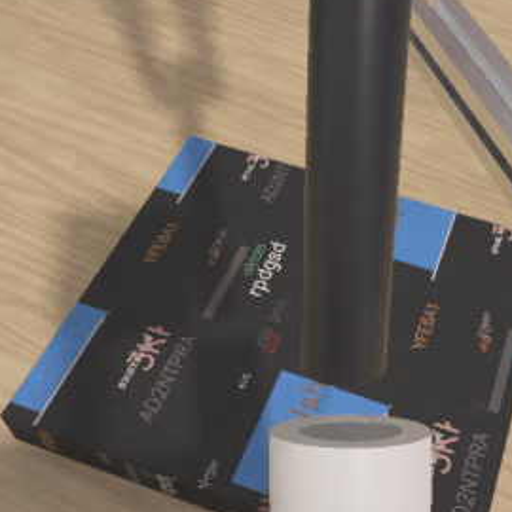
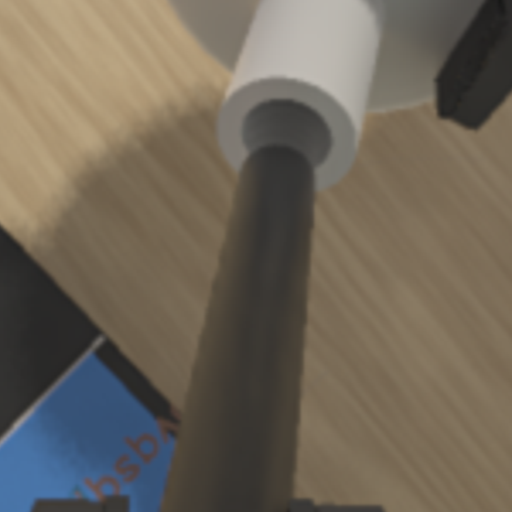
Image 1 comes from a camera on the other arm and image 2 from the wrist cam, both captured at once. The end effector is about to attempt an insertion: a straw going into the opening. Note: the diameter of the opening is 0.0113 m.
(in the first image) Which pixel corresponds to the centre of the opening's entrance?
(350, 429)
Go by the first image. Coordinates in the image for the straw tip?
(342, 366)
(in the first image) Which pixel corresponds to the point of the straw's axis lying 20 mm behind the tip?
(351, 183)
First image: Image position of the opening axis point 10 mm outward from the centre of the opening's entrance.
(350, 337)
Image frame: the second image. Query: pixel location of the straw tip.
(277, 181)
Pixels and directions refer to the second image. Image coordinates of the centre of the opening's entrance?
(286, 137)
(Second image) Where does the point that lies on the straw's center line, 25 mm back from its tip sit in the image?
(263, 267)
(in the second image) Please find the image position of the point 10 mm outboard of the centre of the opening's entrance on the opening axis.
(271, 187)
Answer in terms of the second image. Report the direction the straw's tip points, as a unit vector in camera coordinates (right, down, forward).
[0.11, -0.18, 0.98]
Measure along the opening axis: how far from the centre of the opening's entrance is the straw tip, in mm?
6.7 mm
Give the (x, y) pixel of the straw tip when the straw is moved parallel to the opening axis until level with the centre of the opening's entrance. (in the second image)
(286, 148)
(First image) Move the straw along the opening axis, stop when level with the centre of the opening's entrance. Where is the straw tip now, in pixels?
(342, 426)
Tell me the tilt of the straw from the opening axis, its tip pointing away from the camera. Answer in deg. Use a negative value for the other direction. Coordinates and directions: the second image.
+19
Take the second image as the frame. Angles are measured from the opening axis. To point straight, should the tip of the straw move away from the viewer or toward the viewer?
toward
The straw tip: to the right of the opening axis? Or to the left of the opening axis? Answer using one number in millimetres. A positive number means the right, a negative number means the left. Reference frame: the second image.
+0.4
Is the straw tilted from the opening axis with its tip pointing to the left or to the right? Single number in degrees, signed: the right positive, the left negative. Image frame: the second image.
-2
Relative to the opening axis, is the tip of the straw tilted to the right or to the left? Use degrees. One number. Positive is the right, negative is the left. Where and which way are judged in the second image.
-2
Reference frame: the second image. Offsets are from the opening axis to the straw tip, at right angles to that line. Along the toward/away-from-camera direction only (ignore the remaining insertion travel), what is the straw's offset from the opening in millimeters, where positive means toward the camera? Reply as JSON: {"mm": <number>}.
{"mm": -1.6}
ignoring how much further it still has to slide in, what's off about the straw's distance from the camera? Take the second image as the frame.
it's too far
